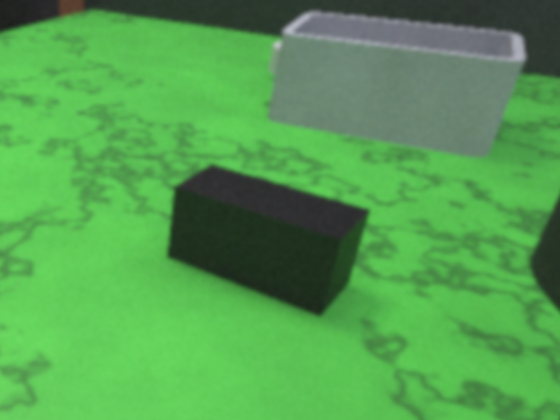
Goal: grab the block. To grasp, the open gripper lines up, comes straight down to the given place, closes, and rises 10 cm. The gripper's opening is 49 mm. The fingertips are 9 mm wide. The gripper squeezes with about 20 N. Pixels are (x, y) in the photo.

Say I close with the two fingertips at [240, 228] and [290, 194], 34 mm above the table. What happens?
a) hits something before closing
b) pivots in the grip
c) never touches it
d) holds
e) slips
d
